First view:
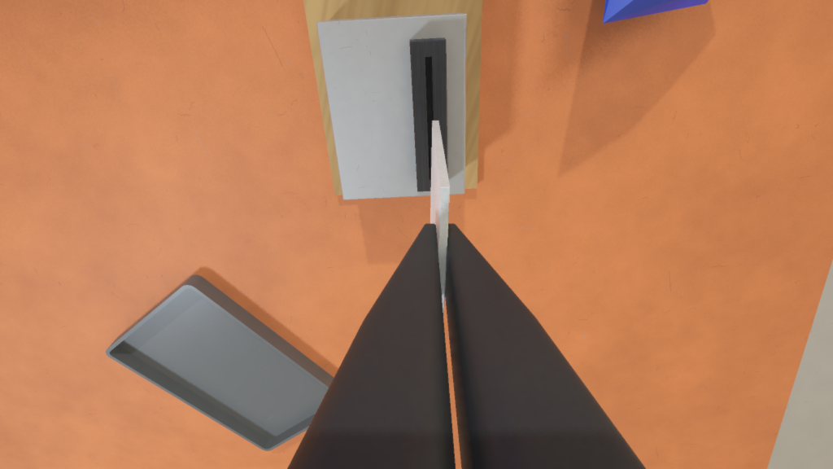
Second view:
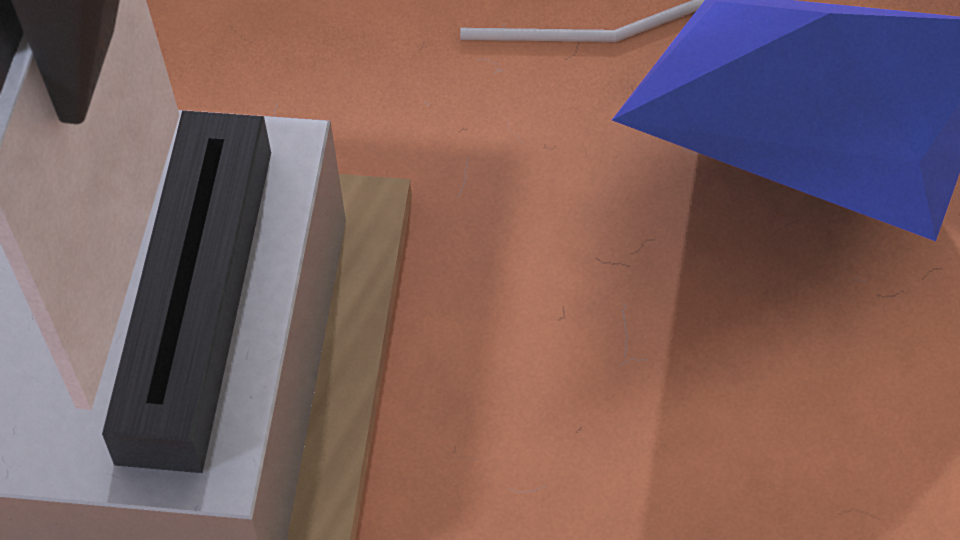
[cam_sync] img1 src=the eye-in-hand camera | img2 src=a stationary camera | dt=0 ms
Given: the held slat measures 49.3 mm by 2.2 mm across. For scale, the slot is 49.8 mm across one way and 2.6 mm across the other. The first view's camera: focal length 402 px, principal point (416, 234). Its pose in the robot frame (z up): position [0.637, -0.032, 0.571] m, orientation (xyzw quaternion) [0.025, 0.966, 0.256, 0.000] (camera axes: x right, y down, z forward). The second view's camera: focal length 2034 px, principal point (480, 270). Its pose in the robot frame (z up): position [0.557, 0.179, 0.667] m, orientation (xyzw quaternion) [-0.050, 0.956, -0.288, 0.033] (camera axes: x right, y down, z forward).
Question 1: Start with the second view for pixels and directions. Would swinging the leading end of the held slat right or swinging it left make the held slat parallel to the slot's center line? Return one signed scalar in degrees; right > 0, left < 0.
-1
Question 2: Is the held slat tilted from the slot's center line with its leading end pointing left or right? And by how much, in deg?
1 degree right
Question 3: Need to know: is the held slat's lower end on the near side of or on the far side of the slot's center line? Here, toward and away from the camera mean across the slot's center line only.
Near side
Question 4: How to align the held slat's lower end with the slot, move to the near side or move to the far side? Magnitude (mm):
15.0 mm to the far side
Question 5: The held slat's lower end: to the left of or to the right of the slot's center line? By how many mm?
7.5 mm left
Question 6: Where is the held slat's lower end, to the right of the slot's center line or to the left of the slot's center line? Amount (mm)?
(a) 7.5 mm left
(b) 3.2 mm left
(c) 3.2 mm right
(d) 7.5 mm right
a
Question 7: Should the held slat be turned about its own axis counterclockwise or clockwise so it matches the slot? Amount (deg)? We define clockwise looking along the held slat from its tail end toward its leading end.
3 degrees counterclockwise
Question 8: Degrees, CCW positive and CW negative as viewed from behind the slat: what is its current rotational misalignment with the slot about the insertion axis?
-3°
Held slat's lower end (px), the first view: (433, 187)
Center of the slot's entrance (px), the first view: (430, 122)
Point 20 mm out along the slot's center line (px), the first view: (432, 136)
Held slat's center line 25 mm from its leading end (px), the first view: (436, 219)
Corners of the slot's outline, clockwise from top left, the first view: (424, 57), (431, 56), (435, 179), (429, 179)
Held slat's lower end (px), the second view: (130, 255)
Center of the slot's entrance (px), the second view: (186, 265)
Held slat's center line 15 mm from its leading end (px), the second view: (108, 195)
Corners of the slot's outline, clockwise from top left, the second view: (208, 138), (224, 139), (162, 404), (145, 403)
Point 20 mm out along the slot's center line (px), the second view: (165, 190)
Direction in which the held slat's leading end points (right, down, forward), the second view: [0.05, 0.53, 0.85]
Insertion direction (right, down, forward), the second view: [0.03, 0.55, 0.83]
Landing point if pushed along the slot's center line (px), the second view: (162, 356)
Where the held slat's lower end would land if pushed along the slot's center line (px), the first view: (430, 162)
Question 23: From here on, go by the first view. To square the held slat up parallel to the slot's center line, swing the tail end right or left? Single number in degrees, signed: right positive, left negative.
1
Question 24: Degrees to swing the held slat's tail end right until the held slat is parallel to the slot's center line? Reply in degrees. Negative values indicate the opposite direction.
1
